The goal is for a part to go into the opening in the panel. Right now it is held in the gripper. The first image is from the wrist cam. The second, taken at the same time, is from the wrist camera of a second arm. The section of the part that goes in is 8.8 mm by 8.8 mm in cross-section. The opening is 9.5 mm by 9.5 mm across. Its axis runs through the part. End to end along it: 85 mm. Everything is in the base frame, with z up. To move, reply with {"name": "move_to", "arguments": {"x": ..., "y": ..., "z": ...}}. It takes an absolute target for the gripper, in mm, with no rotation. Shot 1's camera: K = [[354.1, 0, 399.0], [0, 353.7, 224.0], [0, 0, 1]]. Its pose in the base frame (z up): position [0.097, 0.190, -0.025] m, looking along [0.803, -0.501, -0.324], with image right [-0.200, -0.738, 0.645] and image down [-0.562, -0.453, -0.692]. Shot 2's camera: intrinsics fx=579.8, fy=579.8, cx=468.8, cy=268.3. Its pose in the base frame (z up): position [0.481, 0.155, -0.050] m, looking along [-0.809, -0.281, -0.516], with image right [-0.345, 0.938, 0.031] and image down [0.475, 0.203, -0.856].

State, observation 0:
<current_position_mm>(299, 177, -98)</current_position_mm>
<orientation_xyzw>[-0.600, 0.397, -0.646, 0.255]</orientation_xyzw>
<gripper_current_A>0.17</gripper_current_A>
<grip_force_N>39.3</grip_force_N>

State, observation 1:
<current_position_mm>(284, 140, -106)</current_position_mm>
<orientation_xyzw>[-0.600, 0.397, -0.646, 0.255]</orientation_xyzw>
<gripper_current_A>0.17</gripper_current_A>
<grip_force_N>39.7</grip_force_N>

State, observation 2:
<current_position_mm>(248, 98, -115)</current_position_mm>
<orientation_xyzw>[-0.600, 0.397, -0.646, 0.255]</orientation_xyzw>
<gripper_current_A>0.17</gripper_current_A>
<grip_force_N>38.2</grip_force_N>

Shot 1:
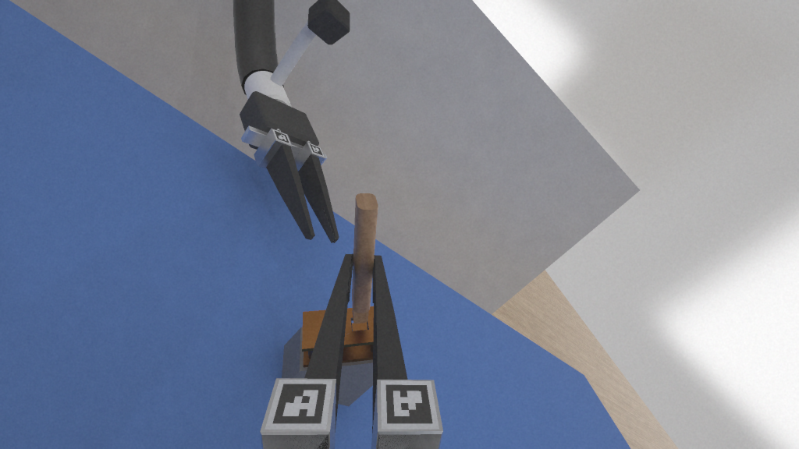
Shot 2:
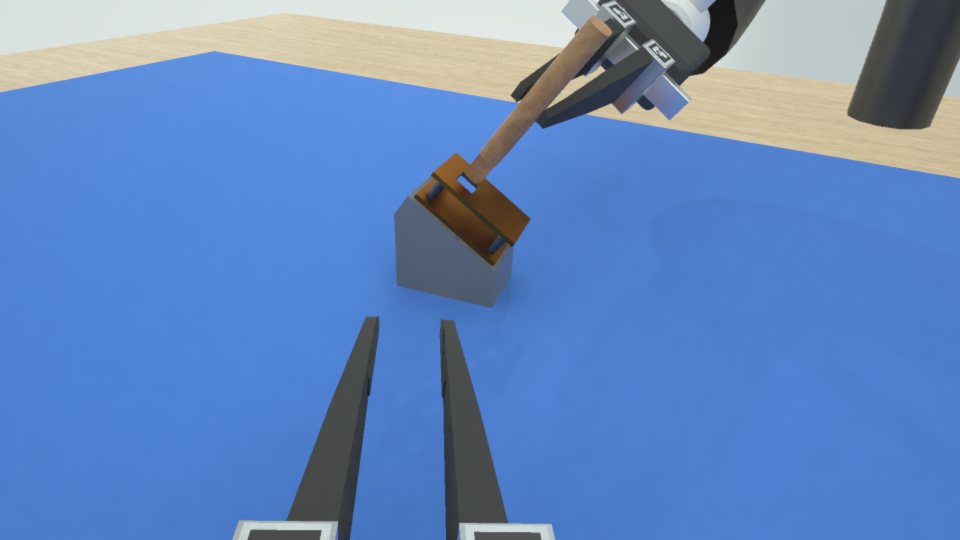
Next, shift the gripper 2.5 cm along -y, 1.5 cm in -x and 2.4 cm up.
{"name": "move_to", "arguments": {"x": 233, "y": 73, "z": -91}}
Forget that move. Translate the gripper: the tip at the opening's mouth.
{"name": "move_to", "arguments": {"x": 248, "y": 96, "z": -118}}
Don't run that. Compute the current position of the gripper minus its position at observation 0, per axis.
(-51, -79, -17)
